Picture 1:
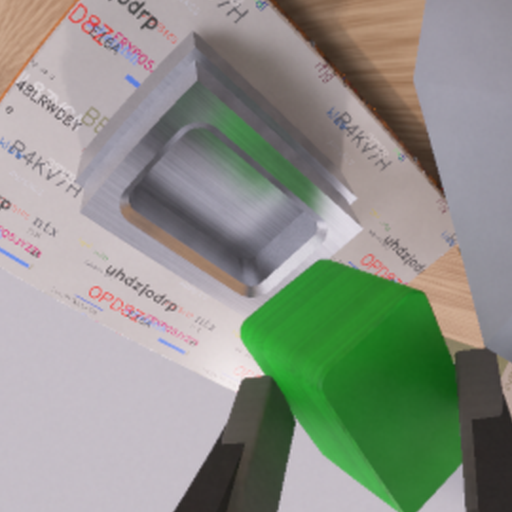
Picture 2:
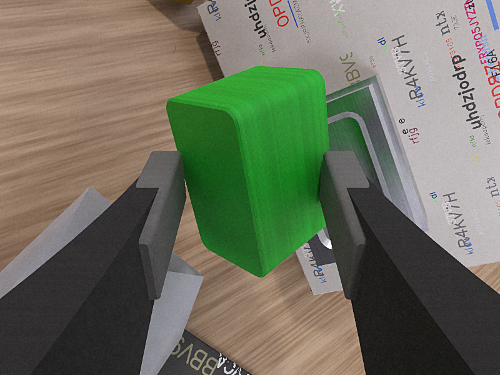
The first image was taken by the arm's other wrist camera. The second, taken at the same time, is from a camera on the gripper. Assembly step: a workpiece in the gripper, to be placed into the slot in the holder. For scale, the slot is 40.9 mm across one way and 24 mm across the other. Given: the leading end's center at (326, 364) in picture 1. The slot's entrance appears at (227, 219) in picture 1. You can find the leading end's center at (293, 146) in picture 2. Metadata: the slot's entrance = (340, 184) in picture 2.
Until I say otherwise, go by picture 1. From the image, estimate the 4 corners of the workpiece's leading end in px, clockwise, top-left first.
(235, 328), (325, 254), (397, 392), (328, 459)

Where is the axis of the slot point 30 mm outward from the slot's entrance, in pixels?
(247, 308)

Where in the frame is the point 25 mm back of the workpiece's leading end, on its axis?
(409, 413)

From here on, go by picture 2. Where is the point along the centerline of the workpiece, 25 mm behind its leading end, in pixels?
(220, 189)

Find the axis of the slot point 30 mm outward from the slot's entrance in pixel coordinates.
(324, 216)

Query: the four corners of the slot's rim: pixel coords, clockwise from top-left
(286, 139), (354, 114), (396, 230), (328, 246)

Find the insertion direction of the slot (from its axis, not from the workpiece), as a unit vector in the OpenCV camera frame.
[0.34, -0.30, 0.89]

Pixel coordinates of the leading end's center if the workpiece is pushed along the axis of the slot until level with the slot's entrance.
(318, 125)

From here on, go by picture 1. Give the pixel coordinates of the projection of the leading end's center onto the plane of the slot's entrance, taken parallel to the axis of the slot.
(290, 266)

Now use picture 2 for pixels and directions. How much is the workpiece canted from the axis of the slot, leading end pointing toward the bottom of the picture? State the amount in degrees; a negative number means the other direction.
-14

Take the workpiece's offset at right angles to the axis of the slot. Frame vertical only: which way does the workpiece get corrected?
Toward the bottom

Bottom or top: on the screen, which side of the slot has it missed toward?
top

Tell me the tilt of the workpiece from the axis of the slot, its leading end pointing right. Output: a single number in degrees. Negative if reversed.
25

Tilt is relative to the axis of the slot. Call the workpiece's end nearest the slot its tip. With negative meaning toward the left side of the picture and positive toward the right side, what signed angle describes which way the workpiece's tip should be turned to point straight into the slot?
-25°

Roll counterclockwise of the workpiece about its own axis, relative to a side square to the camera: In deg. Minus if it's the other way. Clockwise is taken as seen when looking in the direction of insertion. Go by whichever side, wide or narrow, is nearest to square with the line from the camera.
-33

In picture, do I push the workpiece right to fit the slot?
Yes

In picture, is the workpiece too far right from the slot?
No

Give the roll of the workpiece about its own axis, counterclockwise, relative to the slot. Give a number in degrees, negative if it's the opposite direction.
-22

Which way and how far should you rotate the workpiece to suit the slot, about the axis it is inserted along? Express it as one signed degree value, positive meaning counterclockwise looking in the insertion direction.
+22°

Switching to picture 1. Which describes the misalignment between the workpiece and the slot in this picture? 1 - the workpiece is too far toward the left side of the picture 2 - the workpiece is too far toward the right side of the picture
2
